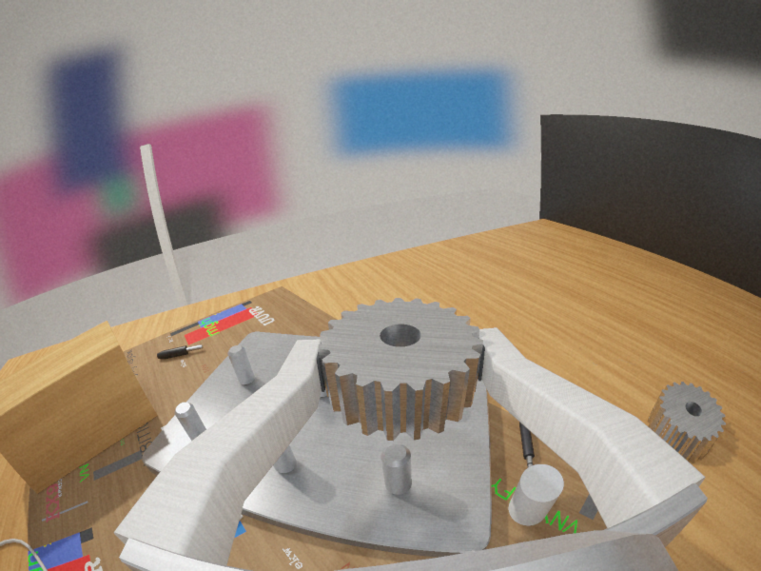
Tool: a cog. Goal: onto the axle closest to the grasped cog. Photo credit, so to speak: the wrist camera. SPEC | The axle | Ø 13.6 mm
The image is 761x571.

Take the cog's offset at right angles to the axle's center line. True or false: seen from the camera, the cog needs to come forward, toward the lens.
True

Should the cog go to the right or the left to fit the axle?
It should go to the left.

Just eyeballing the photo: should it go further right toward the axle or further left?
It should go further left.

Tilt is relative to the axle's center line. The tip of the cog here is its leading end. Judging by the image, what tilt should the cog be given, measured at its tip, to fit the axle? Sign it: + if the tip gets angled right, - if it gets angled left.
2°

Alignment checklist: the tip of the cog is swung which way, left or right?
left
